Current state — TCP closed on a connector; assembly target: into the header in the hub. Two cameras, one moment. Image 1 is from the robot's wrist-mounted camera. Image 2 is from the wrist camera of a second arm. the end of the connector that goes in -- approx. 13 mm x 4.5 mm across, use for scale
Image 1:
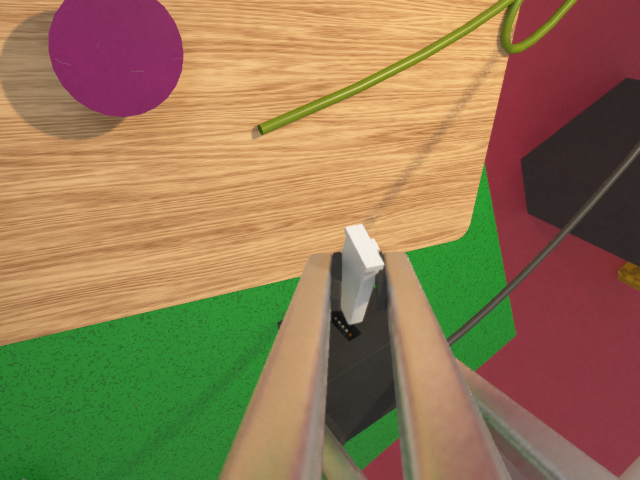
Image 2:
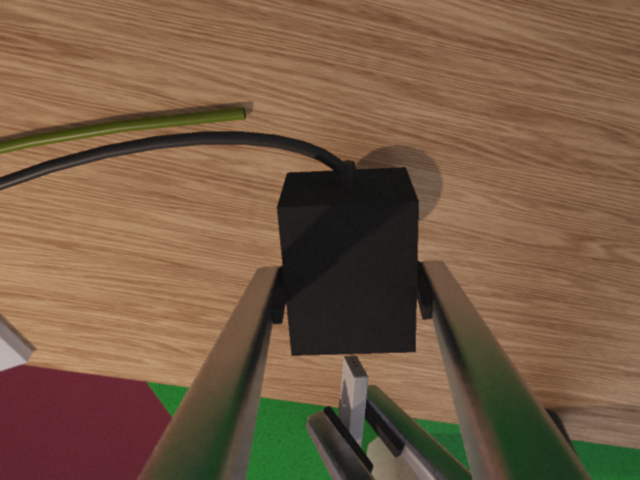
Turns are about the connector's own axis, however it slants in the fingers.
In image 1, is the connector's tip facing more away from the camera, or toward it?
Away

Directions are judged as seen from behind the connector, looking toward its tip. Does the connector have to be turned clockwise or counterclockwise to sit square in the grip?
Clockwise

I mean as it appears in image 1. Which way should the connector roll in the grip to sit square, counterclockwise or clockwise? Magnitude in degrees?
Clockwise, 21.9°

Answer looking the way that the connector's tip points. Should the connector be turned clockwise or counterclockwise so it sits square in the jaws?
Clockwise

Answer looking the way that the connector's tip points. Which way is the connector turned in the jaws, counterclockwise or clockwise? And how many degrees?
Counterclockwise, 21.9°

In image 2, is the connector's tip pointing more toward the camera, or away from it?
Toward
